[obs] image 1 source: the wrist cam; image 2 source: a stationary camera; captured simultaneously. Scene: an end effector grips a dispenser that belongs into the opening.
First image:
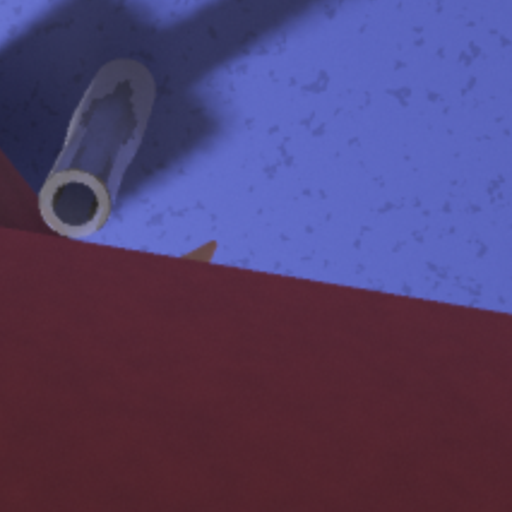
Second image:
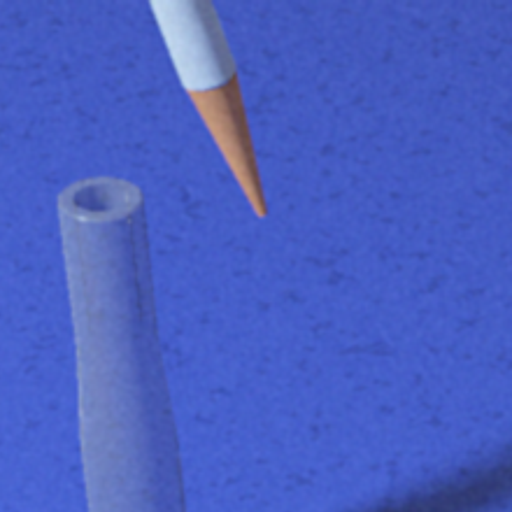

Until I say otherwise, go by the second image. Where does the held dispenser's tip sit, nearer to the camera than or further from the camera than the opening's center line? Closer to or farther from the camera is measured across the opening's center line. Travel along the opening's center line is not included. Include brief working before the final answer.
The second image: leading end at [263, 213], opening at [100, 197]
The first image: leading end at [213, 244], opening at [75, 203]
Let g be the gap along the axis, d the offset away from the second image's camera, and s the offset to the right in the second image
s ≈ 27.8 mm
In the second image it looks -4.6 mm out along the axis: 0.86 g + 0.5 d - 0.02 s = -4.6
In the first image it looks -3.5 mm out along the axis: 0.36 g - 0.84 d - 0.4 s = -3.5
Solving: g = 0.5 mm, d = -8.9 mm
Final answer: nearer

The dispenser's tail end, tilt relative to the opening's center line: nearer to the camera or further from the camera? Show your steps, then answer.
If it were straight, the dispenser would be seen about 59° from end-on
It's seen about 63° from end-on
Its tail end leans 63 - 59 = 4° further from the camera, so its leading end points nearer to the camera
Final answer: further

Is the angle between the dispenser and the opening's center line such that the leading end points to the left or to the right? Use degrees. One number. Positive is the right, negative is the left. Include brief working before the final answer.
Leading end at [263, 213]
30 mm back along its center line: [203, 59]
If it were straight, that would be at [251, 55]
The difference has a component of 47.5 px to the left
At about 6.01 px/mm, that's 47.5 / 6.01 = 7.9 mm
Its tail end leans asin(7.9 / 30) = 15° that way, so its leading end points to the right
Final answer: 15

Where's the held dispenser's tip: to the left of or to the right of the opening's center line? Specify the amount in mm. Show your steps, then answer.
Leading end at [263, 213], opening at [100, 197]
Gap along the axis ≈ 0.4 mm
Pushed straight in, it lands at [263, 215]
Its miss has a component of 160.4 px to the right
Scale that way ≈ 5.77 px/mm
Offset = 160.4 / 5.77 = 27.8 mm
Final answer: right, 27.8 mm
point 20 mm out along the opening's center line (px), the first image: [59, 240]
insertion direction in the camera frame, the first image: [0.08, -0.22, 0.97]
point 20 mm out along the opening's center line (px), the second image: [88, 93]
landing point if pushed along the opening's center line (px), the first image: [213, 243]

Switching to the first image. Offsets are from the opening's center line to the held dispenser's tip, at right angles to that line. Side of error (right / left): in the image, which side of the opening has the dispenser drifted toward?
Right

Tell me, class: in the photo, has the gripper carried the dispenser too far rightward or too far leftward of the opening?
It has carried it too far rightward.
